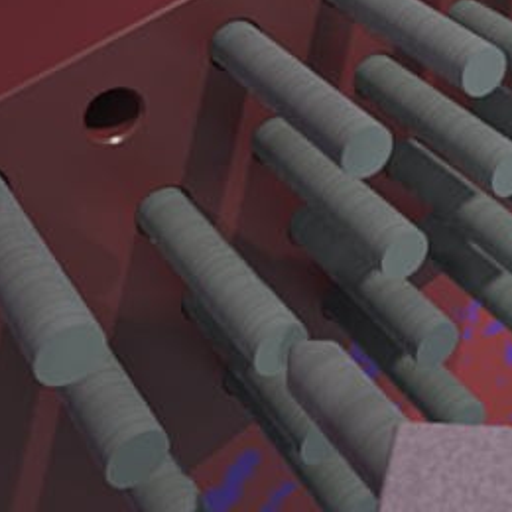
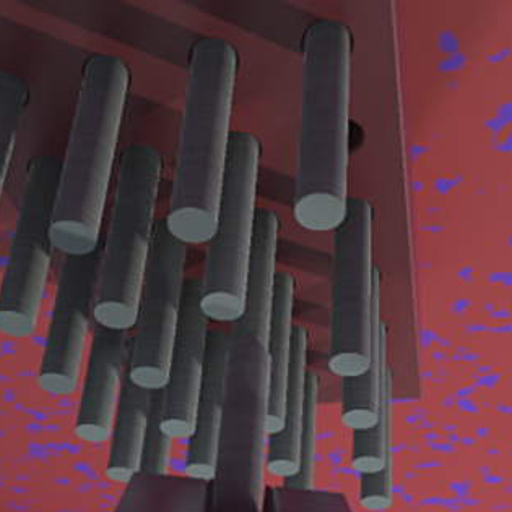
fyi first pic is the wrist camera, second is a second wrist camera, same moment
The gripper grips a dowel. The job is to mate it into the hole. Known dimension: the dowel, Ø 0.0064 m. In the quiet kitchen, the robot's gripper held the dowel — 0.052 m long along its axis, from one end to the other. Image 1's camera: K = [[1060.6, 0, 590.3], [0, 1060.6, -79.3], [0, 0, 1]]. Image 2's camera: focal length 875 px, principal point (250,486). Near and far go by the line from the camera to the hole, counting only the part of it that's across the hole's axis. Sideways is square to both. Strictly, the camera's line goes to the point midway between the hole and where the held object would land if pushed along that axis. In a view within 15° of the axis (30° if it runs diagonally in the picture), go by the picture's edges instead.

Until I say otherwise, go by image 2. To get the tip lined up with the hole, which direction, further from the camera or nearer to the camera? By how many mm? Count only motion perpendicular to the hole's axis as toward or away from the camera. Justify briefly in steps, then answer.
Image 2: tip at (250,335), hole at (341,137)
Image 1: tip at (296,348), hole at (114,115)
Let g be the gap along the axis, d the offset away from image 2's camera, and s the offset to the right in image 2
s ≈ -12.0 mm
In image 2 it looks 26.5 mm out along the axis: 0.66 g + 0.75 d + 0.05 s = 26.5
In image 1 it looks -2.0 mm across the axis (right is positive): 0.92 d + 0.39 s = -2.0
Solving: g = 37.8 mm, d = 2.9 mm
Final answer: Nearer, 2.9 mm
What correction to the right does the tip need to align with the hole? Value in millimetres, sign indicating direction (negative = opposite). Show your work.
Tip at (250,335), hole at (341,137)
Gap along the axis ≈ 37.7 mm
Pushed straight in, it lands at (266,148)
Its miss has a component of 74.2 px to the left
Scale that way ≈ 6.2 px/mm
Offset = 74.2 / 6.2 = 12.0 mm
Final answer: 12.0
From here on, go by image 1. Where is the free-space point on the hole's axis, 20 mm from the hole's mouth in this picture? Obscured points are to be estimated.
(181,190)
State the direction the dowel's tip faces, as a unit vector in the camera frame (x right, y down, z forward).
[-0.68, -0.29, 0.68]
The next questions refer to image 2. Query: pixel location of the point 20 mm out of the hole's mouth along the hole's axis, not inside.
(338,232)
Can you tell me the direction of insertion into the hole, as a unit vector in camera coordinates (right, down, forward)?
[0.07, -0.89, 0.45]
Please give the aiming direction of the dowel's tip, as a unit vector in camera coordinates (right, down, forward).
[0.07, -0.89, 0.45]
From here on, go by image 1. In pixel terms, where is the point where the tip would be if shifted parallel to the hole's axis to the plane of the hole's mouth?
(154,185)
